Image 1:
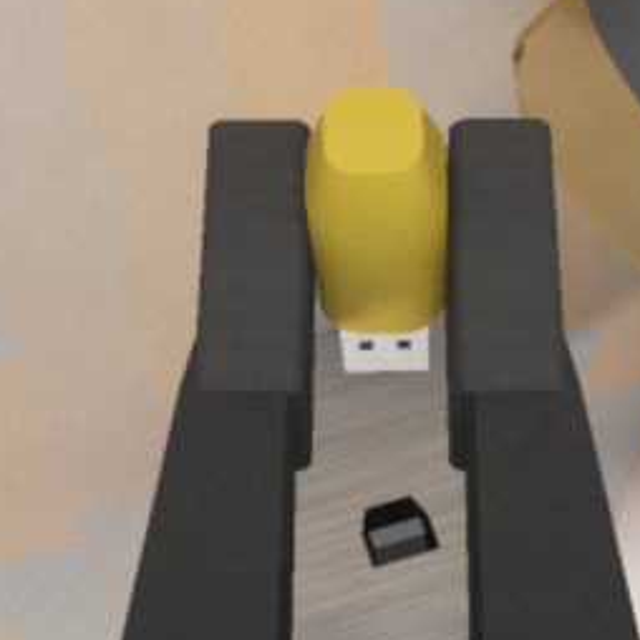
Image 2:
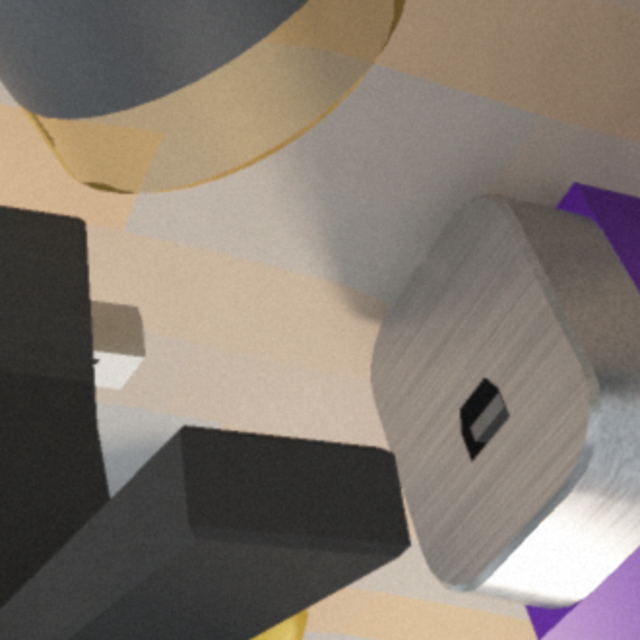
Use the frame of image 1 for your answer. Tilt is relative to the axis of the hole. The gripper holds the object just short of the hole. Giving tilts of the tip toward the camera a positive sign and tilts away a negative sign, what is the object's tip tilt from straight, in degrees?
-4°
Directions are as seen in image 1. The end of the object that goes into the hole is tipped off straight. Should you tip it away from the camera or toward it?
toward
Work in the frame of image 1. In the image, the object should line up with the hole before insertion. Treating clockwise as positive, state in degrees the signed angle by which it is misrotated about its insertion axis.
+17°
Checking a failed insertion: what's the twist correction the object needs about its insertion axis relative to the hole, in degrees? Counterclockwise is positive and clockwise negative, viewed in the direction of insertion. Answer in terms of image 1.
17°
